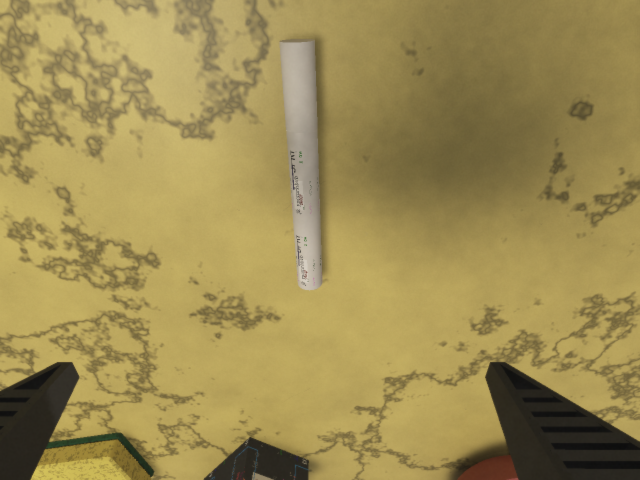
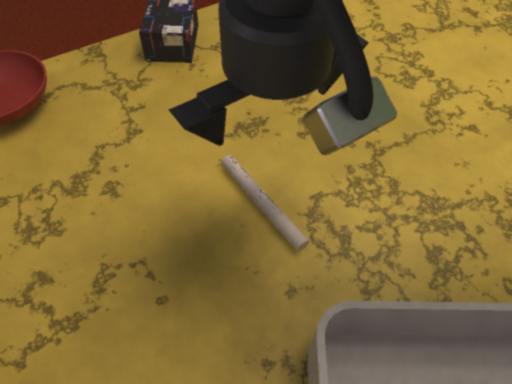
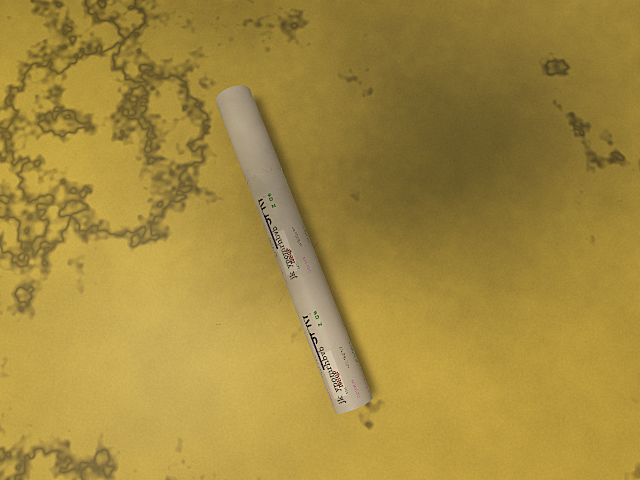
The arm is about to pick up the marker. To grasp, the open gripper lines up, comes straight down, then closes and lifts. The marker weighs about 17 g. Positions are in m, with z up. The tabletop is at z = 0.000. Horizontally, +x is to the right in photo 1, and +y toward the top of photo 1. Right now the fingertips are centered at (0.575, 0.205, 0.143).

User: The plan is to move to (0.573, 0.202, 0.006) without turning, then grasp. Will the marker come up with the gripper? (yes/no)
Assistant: yes

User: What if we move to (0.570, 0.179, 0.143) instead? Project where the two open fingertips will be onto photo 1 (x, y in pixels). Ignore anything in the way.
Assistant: (87, 430) and (448, 430)

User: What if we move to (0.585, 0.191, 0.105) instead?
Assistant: (174, 309) and (467, 309)

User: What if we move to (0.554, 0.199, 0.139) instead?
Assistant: (12, 374) and (398, 374)

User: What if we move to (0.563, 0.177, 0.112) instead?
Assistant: (113, 350) and (403, 350)
